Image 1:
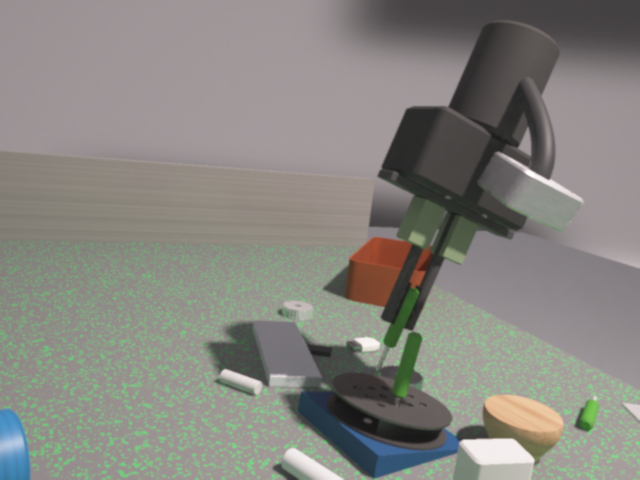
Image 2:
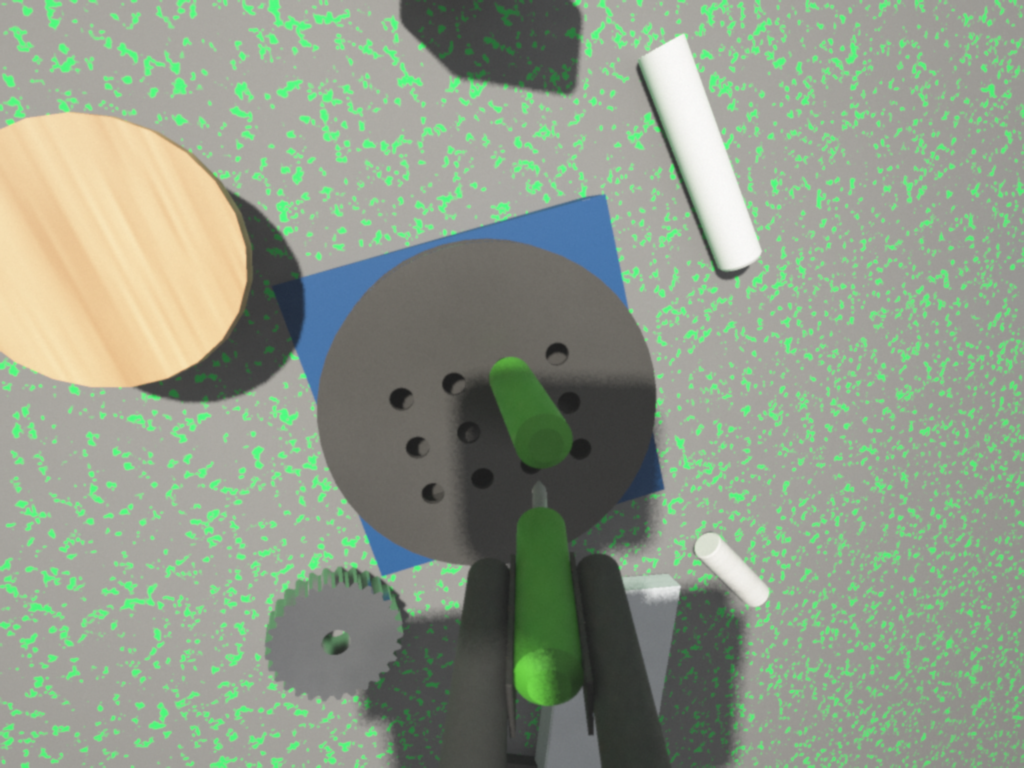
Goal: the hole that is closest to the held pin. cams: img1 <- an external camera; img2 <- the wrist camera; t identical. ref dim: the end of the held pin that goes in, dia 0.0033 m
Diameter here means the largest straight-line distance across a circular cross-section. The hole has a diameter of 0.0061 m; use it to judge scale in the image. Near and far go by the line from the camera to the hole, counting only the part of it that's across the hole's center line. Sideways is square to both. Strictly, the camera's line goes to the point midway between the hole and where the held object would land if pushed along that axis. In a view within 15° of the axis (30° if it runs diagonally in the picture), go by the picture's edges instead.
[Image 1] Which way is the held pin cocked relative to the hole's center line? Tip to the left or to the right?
Left

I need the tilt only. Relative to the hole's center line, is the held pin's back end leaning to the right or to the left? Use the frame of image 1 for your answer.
Right

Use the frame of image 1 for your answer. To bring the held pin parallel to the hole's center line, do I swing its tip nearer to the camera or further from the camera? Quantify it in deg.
5° further

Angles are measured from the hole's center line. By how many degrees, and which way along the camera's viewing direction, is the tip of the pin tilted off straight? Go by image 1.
5° toward the camera

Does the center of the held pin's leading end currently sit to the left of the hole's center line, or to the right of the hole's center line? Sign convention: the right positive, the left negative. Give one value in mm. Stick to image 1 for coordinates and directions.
0.7

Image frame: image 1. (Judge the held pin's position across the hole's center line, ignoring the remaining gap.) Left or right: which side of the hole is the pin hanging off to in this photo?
right
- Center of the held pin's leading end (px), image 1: (376, 372)
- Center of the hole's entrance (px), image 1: (371, 388)
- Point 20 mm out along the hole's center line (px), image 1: (378, 362)
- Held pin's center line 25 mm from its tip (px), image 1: (390, 341)
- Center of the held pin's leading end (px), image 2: (538, 481)
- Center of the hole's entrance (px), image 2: (531, 463)
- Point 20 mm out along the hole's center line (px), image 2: (546, 497)
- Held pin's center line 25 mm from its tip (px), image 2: (541, 534)
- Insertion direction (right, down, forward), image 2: [-0.14, -0.27, 0.95]
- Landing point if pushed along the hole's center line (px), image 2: (530, 461)
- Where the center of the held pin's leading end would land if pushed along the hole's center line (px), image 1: (372, 388)
